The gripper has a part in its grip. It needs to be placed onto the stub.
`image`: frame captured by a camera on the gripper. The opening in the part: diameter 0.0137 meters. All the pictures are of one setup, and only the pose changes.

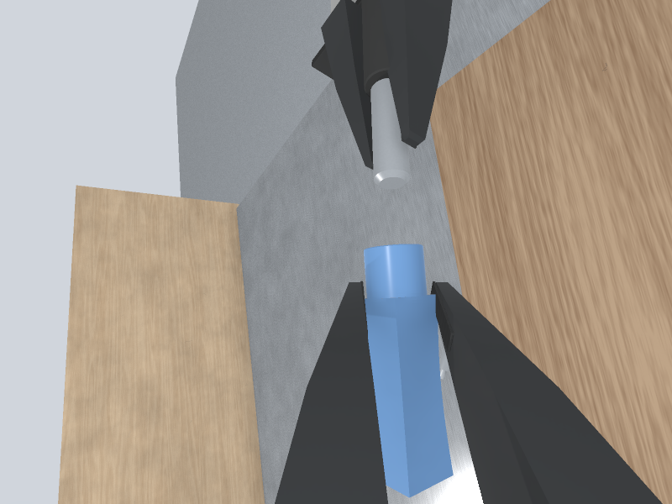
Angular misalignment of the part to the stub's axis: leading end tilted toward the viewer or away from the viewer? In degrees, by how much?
Toward, 14 deg

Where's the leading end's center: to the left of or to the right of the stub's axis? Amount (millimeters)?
Left, 0.8 mm

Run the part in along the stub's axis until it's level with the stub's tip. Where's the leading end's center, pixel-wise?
(389, 172)

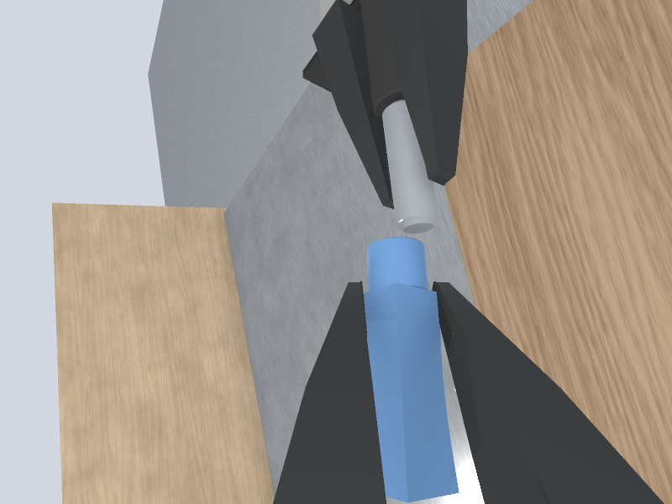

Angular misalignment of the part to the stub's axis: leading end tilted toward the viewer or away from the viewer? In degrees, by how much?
Away, 5 deg

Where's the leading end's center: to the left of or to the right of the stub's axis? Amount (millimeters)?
Left, 8.2 mm

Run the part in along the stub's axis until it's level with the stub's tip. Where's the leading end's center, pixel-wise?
(394, 240)

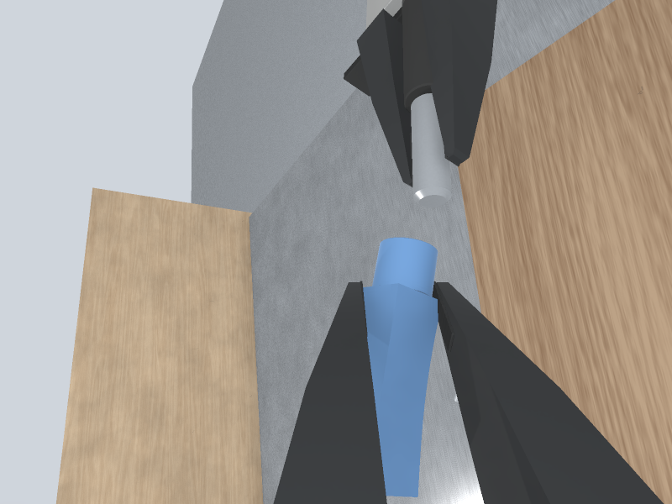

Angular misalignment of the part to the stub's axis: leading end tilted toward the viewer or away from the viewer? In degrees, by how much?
0 deg

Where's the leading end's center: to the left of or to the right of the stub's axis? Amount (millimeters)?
Left, 8.7 mm

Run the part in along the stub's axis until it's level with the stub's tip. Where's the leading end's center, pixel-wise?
(407, 198)

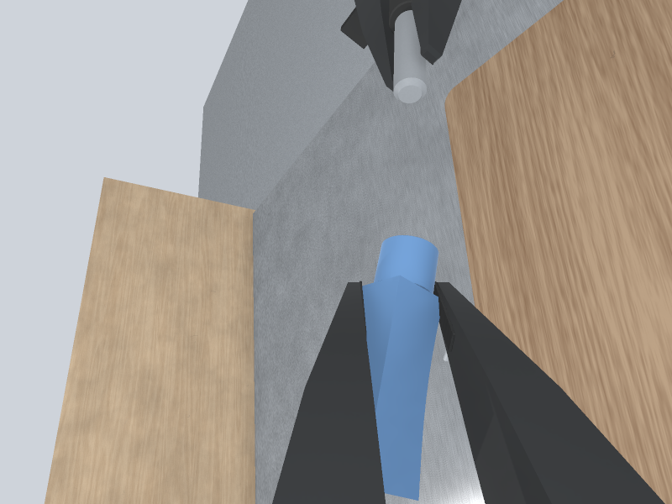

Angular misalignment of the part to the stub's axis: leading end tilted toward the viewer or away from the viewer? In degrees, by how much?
Away, 4 deg

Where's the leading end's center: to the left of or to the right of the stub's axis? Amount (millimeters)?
Left, 0.3 mm

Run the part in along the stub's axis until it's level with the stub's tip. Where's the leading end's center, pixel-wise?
(409, 98)

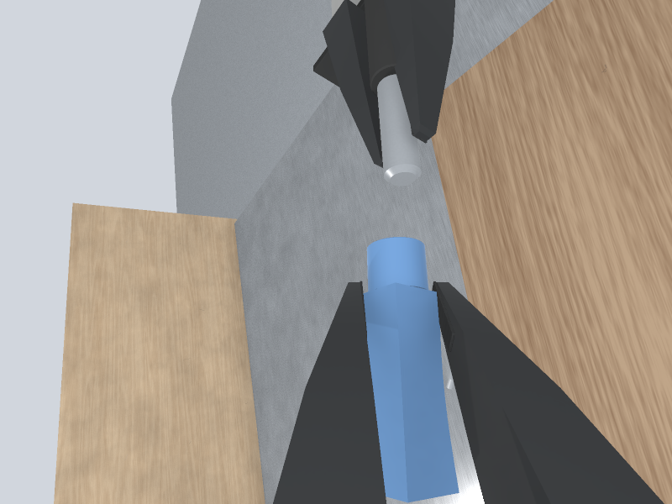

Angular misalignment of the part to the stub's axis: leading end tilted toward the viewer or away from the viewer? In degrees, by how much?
0 deg

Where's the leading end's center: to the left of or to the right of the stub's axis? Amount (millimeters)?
Left, 4.7 mm

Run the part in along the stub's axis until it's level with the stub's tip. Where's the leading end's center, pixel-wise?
(389, 180)

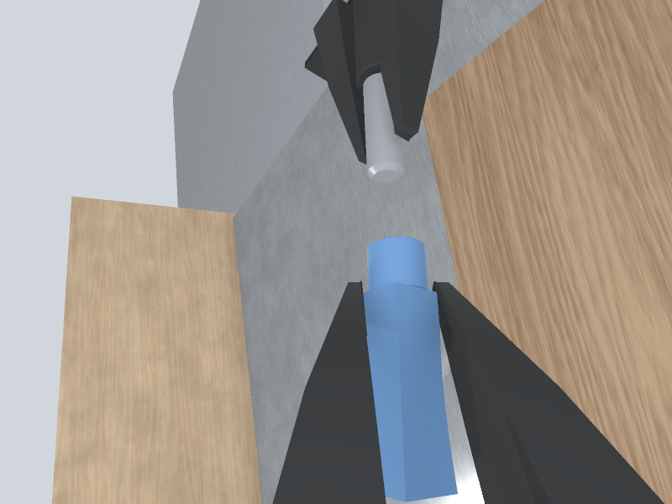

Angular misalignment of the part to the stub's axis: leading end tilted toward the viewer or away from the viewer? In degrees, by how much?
Away, 2 deg

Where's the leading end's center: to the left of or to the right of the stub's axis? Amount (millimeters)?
Right, 1.8 mm

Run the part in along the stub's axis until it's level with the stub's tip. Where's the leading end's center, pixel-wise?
(390, 175)

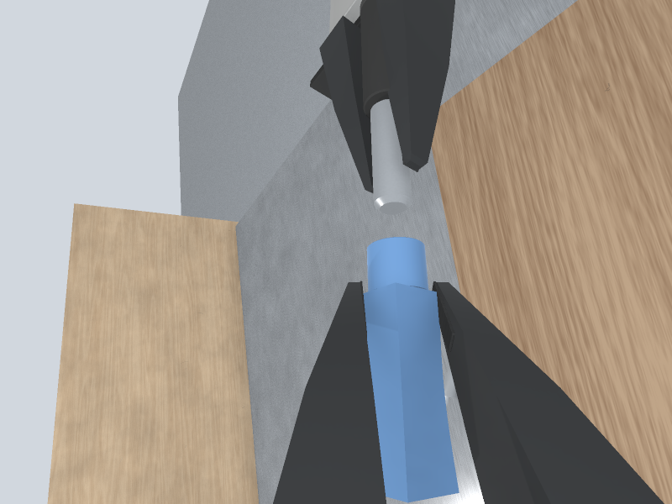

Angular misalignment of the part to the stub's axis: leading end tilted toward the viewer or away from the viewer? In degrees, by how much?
0 deg

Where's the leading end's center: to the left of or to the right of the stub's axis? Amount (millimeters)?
0.0 mm

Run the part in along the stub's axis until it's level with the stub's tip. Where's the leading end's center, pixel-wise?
(393, 208)

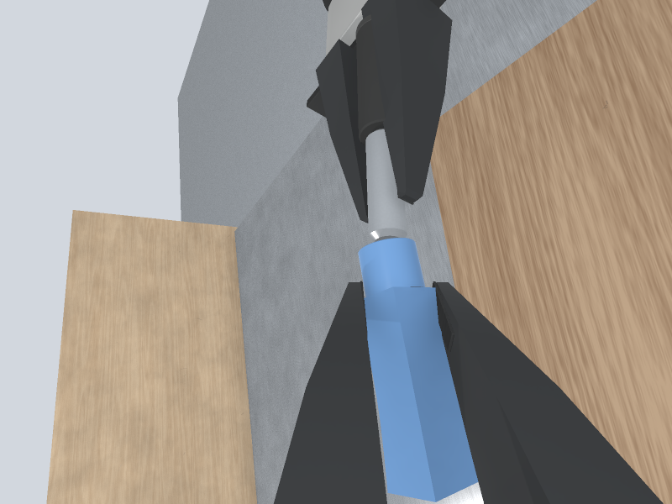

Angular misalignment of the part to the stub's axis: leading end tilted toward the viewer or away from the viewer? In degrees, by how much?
Toward, 4 deg

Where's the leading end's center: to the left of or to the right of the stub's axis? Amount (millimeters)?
Left, 0.7 mm

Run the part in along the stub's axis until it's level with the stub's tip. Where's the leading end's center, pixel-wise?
(385, 236)
